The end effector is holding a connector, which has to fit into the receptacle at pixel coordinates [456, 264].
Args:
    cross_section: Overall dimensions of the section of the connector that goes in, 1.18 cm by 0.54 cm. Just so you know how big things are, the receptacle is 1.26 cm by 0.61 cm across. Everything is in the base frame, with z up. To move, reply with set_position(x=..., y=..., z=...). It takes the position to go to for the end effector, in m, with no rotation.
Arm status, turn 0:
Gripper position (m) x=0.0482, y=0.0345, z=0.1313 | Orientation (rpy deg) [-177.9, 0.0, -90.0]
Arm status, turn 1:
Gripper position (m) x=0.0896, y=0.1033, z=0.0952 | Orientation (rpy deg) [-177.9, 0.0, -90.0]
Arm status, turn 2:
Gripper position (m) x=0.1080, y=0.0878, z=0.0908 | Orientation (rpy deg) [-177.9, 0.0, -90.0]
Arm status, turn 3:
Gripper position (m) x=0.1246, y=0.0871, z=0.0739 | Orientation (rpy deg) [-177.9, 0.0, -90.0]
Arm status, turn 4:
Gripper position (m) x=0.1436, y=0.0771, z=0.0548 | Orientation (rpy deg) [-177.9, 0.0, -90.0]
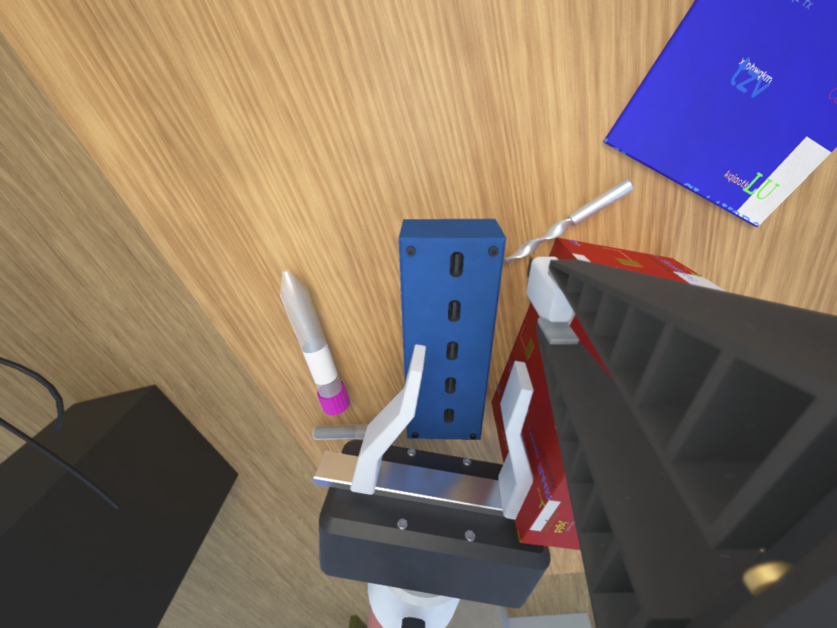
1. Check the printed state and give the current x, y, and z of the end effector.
x=0.1436, y=0.0771, z=0.0548
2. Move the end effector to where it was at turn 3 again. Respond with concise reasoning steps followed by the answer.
Now at x=0.1436, y=0.0771, z=0.0548
Move by x=-0.0190, y=0.0100, z=0.0191
x: 0.1436 - 0.0190 = 0.1246
y: 0.0771 + 0.0100 = 0.0871
z: 0.0548 + 0.0191 = 0.0739
Answer: set_position(x=0.1246, y=0.0871, z=0.0739)
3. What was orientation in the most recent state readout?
[-177.9, 0.0, -90.0]
